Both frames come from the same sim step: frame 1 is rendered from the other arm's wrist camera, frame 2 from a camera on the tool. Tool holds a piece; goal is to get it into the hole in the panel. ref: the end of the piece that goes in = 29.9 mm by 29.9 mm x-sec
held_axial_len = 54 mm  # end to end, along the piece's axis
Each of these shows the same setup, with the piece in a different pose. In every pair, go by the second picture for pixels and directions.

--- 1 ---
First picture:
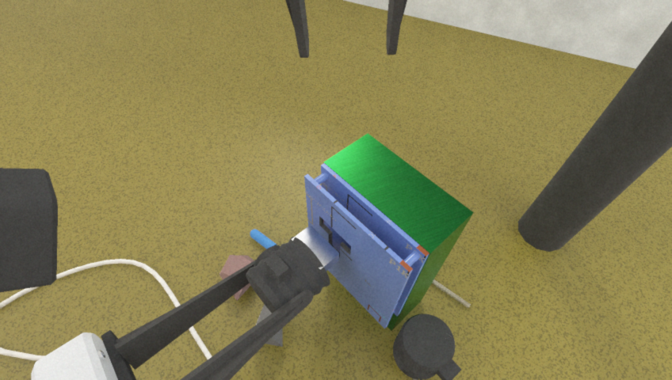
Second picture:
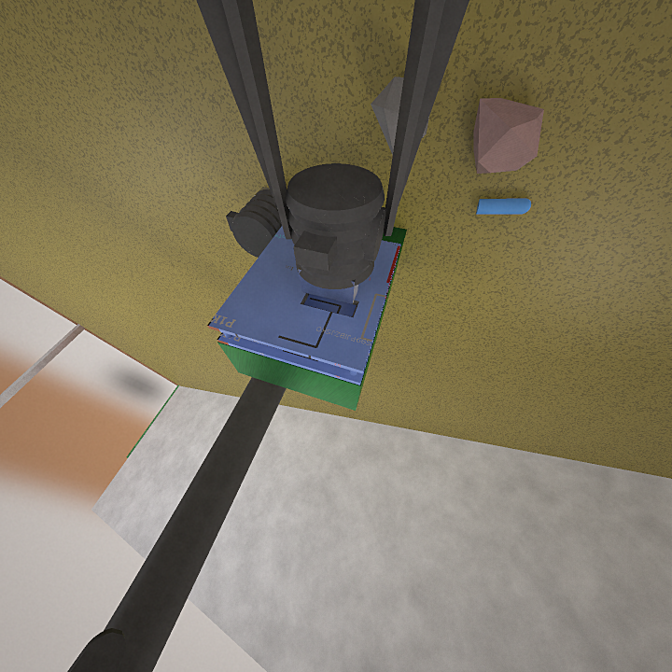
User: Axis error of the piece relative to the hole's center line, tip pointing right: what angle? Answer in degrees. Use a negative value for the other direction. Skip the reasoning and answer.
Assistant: 0

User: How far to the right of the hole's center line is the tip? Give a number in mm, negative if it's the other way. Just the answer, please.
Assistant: 0

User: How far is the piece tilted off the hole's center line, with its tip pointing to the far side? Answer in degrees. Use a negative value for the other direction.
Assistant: 0

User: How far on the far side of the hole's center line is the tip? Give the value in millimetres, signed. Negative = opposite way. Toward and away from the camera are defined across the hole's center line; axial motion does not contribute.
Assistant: 0

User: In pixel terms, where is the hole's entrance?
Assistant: (335, 291)

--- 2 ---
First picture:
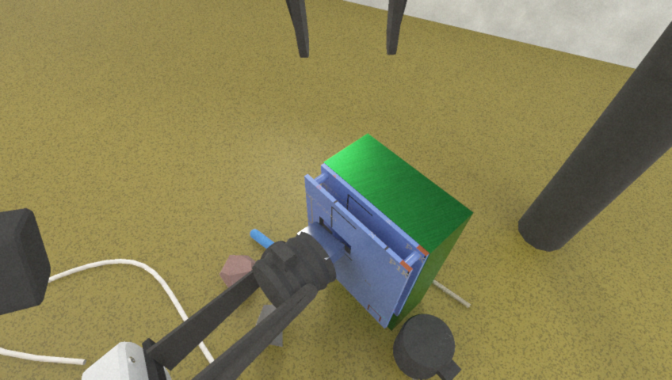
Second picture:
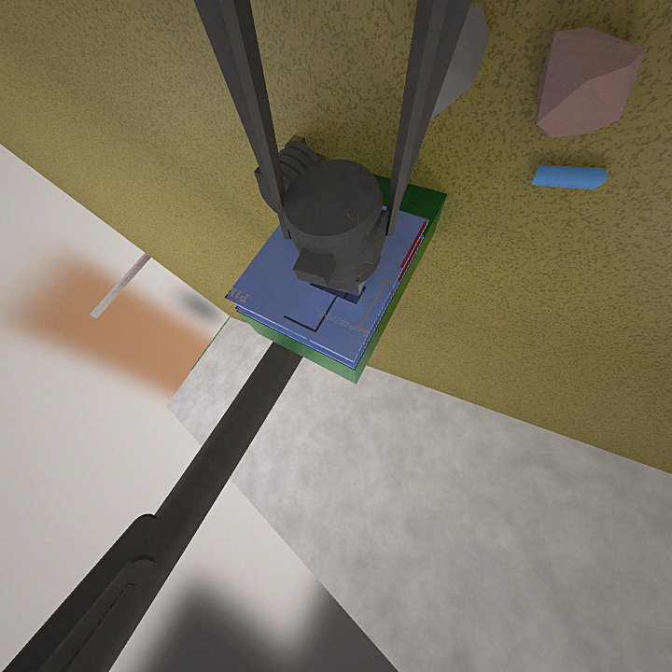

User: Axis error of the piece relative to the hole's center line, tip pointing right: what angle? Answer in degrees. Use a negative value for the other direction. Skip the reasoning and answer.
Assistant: 3

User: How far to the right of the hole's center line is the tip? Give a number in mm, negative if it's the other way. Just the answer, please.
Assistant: 0

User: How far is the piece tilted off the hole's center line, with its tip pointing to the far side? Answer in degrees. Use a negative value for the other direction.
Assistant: 4

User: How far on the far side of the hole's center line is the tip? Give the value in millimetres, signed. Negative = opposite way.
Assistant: 0

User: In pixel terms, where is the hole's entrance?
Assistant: (344, 272)

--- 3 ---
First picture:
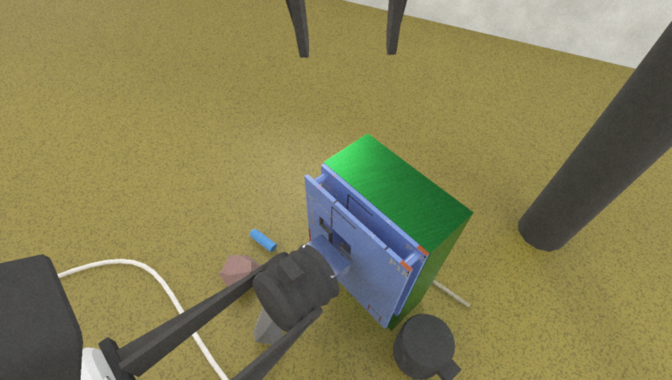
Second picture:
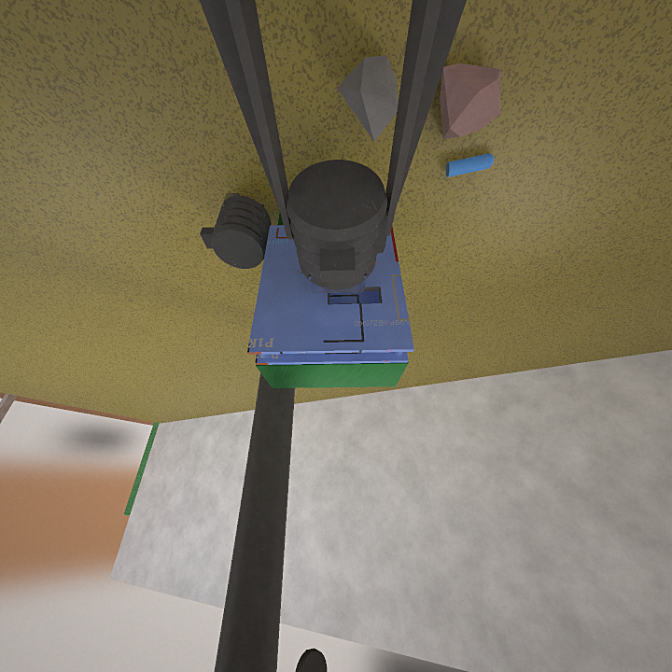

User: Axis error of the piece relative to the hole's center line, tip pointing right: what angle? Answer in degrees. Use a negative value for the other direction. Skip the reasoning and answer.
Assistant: -1

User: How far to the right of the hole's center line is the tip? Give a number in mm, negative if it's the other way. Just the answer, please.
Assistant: -10

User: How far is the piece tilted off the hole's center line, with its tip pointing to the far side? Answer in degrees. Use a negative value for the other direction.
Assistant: 8

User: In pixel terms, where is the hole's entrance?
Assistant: (353, 283)

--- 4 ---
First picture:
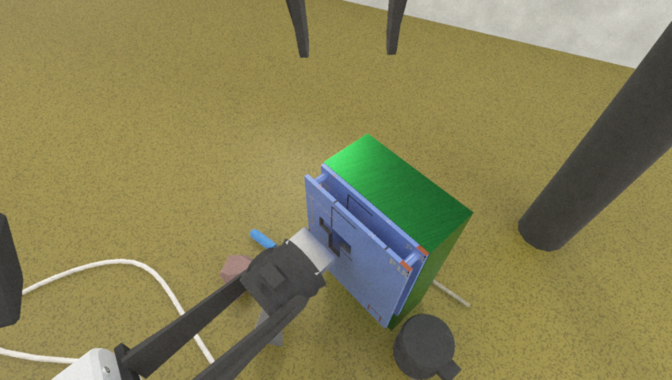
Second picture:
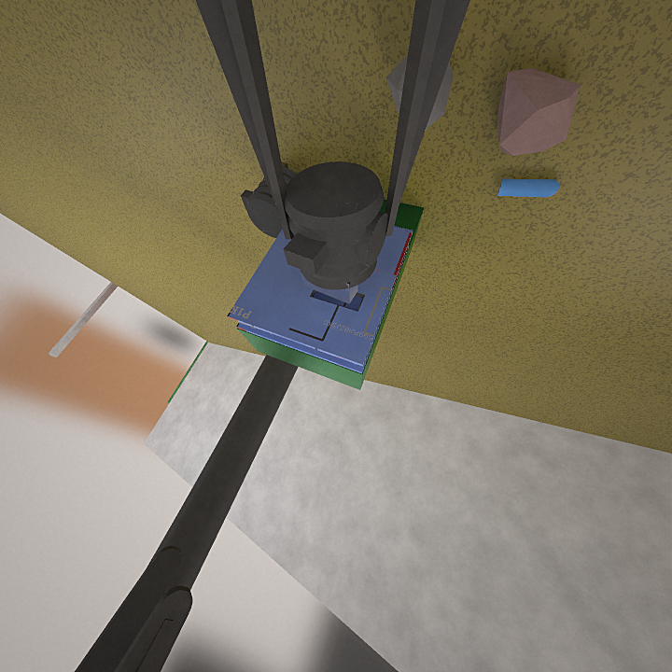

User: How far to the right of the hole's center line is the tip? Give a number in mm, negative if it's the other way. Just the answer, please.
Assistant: -2

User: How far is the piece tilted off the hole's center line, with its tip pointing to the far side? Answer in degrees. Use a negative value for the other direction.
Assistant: -5

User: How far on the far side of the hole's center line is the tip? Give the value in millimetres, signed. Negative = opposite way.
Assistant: -6

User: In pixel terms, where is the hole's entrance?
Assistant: (342, 283)

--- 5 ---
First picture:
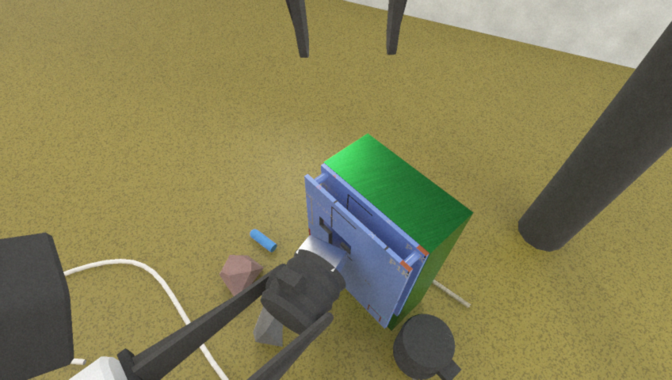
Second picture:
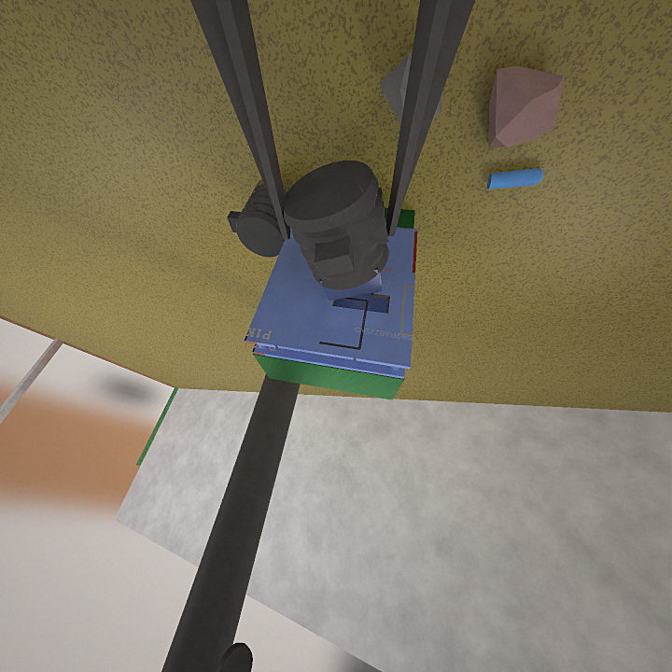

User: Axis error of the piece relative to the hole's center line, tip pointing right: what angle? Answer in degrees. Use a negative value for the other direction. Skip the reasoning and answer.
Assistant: 15

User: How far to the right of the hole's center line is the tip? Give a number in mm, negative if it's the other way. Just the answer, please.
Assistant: -6

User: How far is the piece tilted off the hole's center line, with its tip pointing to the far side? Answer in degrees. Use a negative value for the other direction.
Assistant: 0

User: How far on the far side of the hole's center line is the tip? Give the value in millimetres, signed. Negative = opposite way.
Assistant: 0

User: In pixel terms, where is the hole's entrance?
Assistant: (363, 287)
